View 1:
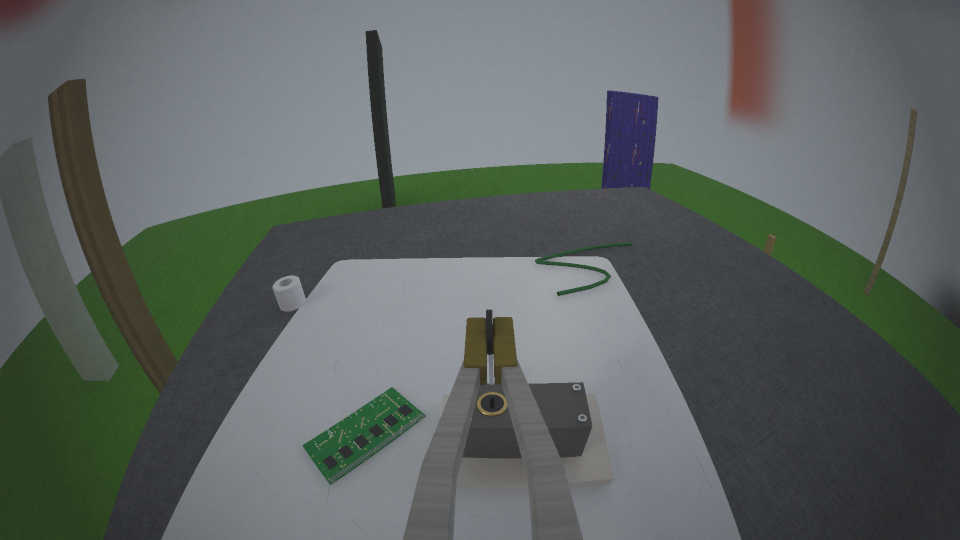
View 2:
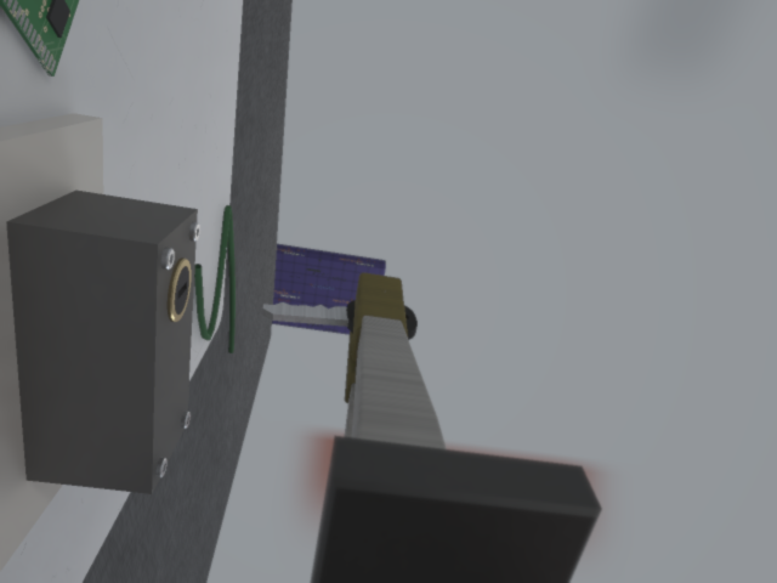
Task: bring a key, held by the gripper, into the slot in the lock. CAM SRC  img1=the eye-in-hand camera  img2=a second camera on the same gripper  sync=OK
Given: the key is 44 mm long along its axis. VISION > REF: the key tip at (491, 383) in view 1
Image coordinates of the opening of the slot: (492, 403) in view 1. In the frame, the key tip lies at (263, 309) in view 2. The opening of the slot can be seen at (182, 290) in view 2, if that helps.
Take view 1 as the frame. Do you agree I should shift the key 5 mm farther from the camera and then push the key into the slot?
Not yet. Swing the key's back end 6° closer to the camera, pivoting on its tip. Twist it 3° clockwise, as seen from its back end. Then make that move, and push it straight in.
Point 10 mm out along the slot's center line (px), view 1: (492, 392)
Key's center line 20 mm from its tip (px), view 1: (490, 354)
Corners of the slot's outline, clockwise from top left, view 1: (490, 397), (494, 397), (494, 408), (489, 408)
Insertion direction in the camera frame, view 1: [0.03, 0.87, 0.49]
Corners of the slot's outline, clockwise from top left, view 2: (186, 280), (186, 288), (177, 300), (177, 292)
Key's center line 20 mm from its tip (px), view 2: (333, 315)
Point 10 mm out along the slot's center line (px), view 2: (217, 295)
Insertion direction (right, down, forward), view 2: [-0.99, -0.15, -0.09]
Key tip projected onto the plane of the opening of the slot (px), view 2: (176, 297)
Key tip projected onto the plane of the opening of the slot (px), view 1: (491, 409)

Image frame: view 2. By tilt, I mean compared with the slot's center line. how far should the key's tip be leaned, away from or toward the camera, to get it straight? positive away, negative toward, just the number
+5°

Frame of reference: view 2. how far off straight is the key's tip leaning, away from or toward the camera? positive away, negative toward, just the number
-5°
